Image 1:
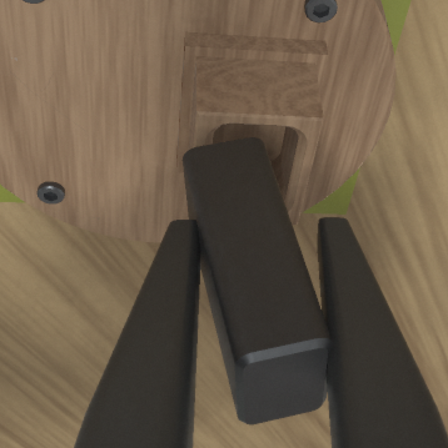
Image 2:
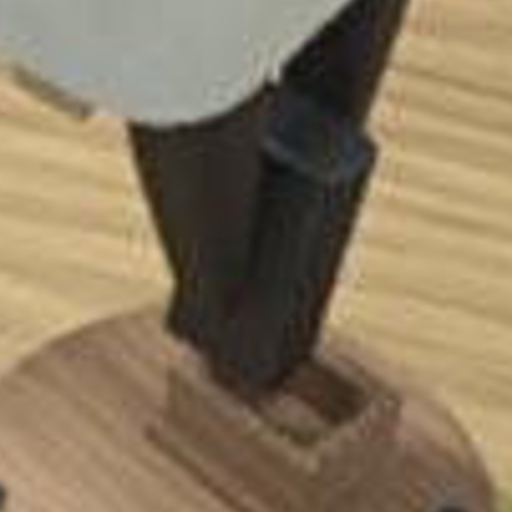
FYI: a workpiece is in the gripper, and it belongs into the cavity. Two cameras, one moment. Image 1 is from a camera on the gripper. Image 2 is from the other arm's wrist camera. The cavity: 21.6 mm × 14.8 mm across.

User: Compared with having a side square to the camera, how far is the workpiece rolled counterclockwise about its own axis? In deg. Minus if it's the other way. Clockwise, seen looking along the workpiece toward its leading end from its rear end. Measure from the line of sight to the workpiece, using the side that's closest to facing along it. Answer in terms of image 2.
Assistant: -25

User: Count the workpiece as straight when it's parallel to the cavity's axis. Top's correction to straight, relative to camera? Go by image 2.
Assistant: 9° toward the camera.

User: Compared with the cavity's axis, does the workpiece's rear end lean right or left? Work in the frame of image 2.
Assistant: Right

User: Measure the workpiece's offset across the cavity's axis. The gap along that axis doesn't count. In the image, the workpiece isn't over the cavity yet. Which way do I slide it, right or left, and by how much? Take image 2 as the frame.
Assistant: Right, 8 mm

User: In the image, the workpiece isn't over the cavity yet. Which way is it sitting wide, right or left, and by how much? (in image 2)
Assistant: Left, 8 mm

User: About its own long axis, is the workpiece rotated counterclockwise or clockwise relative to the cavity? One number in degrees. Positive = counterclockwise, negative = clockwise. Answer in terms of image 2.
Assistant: 7

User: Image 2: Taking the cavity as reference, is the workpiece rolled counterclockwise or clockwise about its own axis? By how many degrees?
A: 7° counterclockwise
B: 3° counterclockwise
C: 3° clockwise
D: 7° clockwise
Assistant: A

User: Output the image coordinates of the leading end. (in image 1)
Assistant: [224, 180]

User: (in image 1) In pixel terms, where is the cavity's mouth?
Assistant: [251, 173]

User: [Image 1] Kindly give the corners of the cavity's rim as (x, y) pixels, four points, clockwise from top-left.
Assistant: [214, 128], [301, 132], [283, 214], [205, 211]

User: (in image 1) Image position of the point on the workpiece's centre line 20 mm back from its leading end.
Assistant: [252, 275]

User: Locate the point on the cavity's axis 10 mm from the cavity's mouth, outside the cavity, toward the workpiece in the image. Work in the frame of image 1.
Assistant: [254, 216]

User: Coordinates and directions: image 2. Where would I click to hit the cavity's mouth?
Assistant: [286, 378]

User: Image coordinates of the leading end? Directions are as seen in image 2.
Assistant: [236, 344]

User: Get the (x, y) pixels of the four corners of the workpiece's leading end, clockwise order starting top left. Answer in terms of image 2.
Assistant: [164, 330], [209, 295], [309, 358], [265, 395]

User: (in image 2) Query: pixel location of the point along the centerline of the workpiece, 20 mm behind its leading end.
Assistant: [267, 239]

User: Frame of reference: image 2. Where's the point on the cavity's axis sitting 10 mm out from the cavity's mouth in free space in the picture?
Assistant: [293, 334]

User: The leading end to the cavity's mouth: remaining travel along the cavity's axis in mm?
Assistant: 7 mm

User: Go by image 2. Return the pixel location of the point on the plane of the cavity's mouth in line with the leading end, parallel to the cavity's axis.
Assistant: [232, 375]

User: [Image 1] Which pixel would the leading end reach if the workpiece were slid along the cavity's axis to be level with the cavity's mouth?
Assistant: [223, 149]

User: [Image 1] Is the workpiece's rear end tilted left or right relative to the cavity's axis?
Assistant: Right
